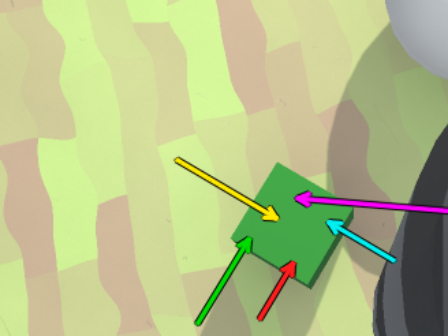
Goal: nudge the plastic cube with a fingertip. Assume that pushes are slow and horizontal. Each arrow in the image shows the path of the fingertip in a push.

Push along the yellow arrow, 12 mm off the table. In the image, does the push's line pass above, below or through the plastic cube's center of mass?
Through it

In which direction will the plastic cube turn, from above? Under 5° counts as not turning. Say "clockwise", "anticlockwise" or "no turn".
no turn
